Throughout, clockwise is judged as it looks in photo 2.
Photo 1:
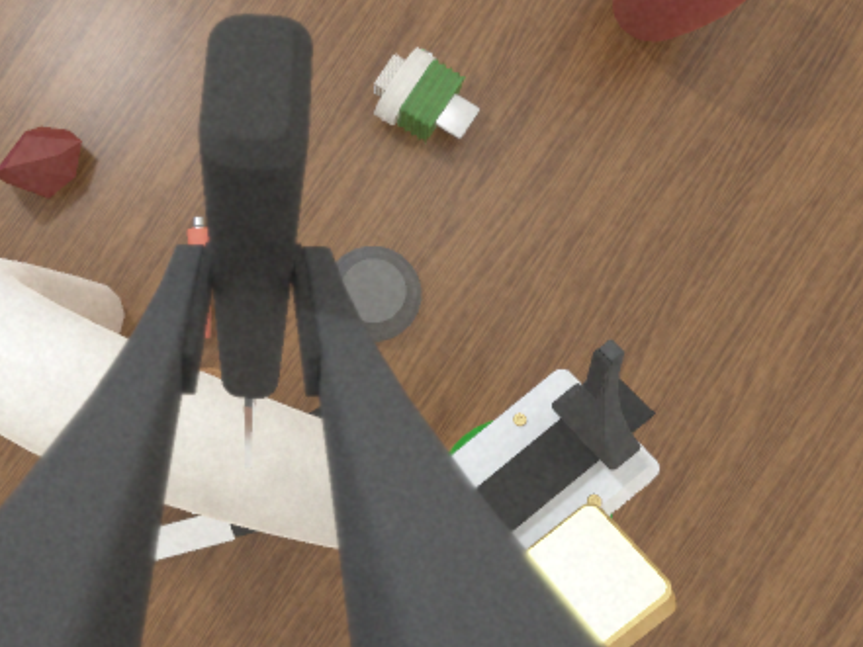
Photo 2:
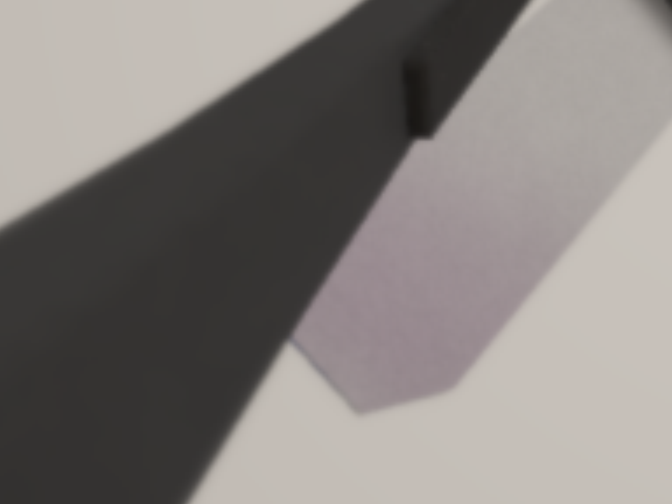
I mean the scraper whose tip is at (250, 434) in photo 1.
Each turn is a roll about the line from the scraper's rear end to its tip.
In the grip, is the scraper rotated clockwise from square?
No
